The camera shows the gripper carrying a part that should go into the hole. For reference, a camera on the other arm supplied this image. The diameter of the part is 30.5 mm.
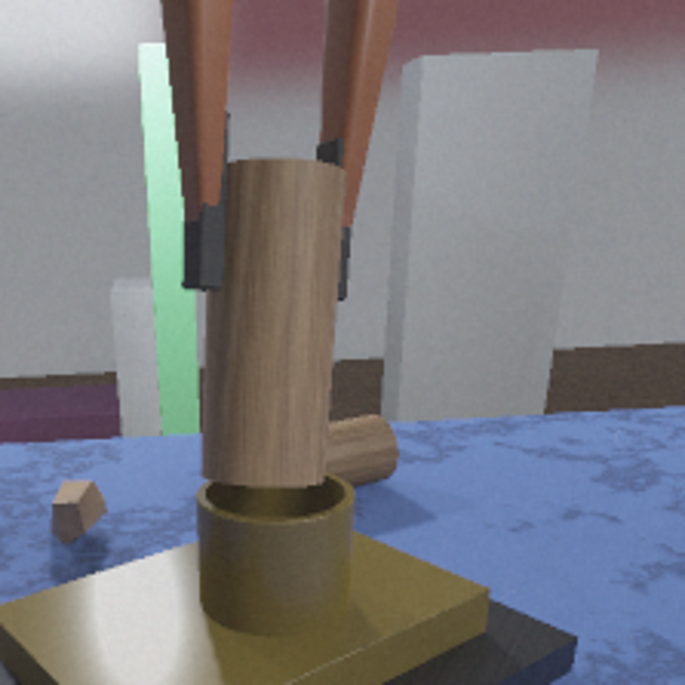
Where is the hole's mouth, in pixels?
[274, 491]
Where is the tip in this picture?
[262, 477]
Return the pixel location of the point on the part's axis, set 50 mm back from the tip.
[273, 262]
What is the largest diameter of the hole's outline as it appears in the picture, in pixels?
140 px
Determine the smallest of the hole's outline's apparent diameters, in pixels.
50 px
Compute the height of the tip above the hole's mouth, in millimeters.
6 mm
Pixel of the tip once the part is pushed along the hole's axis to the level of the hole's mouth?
[262, 498]
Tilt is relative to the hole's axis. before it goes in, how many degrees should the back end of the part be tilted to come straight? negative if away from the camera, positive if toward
+11.1°
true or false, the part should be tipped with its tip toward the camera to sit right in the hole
false
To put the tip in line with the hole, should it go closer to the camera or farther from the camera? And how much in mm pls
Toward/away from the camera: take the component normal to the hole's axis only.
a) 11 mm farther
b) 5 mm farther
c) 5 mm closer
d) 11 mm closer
b
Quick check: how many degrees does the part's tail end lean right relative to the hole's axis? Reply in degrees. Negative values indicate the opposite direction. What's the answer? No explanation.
3.1
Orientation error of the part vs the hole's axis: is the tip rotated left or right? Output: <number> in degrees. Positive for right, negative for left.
-3.1
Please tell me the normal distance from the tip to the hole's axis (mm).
6 mm
